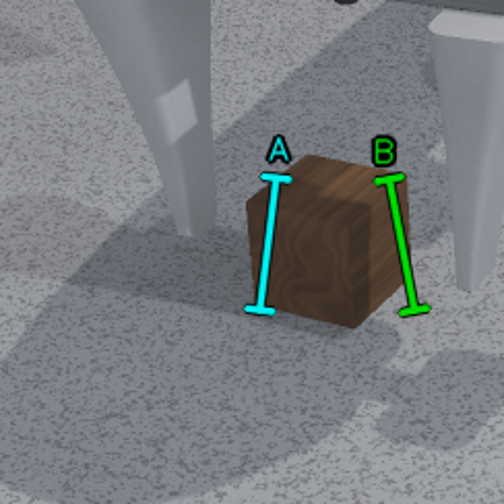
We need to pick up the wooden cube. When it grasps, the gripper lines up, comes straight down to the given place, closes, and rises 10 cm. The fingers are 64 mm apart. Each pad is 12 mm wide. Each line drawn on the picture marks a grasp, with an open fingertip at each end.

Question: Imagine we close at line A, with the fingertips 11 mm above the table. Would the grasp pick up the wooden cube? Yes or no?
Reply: No
